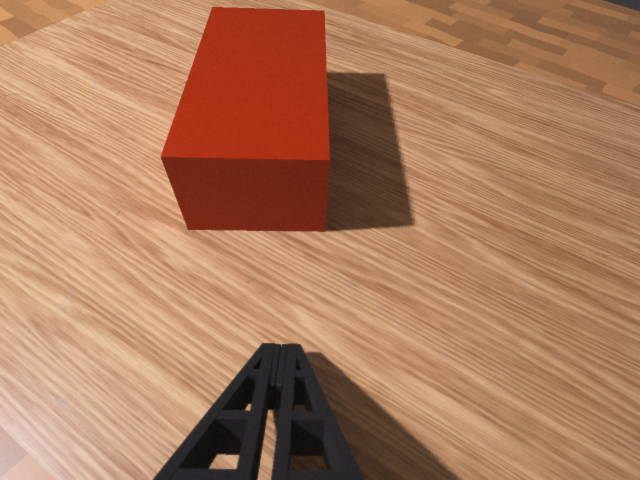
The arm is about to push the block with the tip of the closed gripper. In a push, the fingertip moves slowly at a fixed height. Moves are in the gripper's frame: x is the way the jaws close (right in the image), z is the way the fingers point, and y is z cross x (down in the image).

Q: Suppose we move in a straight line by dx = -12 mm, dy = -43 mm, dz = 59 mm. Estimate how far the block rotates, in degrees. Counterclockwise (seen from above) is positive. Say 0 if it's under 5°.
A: 0

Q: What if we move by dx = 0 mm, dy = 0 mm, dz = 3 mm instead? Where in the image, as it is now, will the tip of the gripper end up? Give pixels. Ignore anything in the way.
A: (282, 350)
